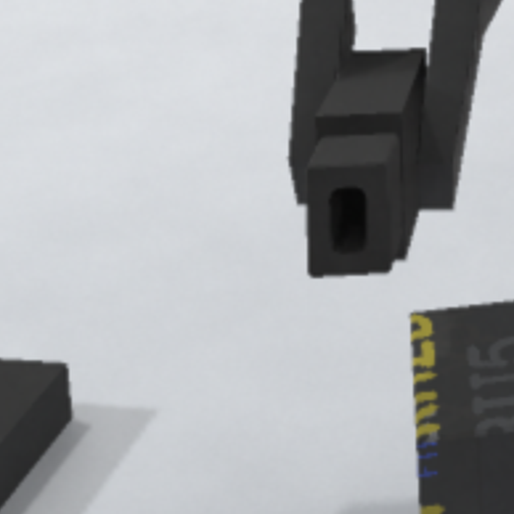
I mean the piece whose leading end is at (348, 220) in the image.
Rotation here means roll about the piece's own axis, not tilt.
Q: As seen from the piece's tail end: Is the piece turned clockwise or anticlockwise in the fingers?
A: clockwise
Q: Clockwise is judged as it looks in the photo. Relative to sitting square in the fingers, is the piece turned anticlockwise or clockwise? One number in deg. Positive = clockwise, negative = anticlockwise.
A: -5
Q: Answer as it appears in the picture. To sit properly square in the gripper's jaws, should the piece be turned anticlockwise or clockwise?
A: clockwise
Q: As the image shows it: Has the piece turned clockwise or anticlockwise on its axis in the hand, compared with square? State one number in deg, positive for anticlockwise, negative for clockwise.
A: +5
